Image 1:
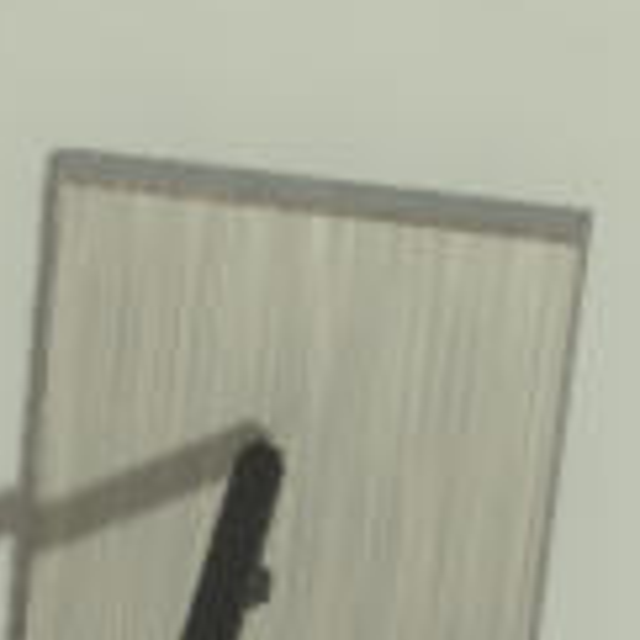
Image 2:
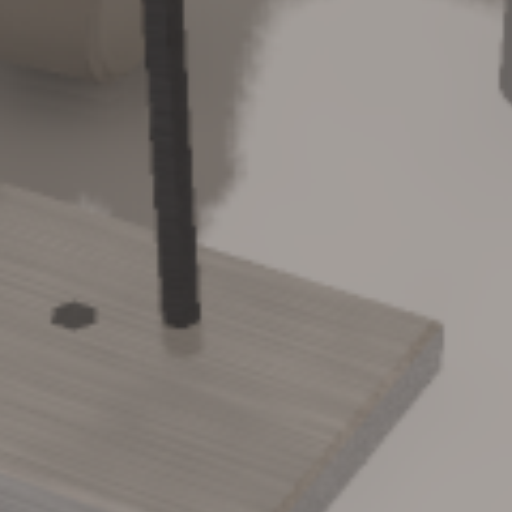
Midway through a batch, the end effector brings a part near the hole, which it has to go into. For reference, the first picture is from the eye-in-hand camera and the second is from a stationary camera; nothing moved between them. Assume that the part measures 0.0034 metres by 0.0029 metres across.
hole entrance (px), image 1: (244,584)
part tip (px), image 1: (261,462)
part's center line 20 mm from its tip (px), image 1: (215,619)
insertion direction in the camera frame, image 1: [-0.01, -0.23, 0.97]
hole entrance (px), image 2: (74,315)
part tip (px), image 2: (180,319)
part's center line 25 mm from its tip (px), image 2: (165,47)
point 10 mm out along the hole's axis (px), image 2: (72,214)
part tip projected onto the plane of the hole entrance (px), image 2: (180,356)
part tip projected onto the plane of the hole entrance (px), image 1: (268,439)
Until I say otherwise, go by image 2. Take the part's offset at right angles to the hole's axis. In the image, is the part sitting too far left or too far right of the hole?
Right
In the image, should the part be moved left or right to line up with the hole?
Left
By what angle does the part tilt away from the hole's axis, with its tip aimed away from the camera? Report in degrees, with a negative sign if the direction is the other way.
-1.8
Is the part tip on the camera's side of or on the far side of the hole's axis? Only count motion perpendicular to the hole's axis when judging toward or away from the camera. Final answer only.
camera's side
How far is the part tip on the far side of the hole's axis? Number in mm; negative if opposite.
-5.7
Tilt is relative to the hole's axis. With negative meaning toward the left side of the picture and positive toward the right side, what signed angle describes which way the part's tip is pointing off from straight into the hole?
+2.9°
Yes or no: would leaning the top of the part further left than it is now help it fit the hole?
no
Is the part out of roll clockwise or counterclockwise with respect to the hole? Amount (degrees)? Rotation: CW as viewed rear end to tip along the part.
counterclockwise, 7.5°
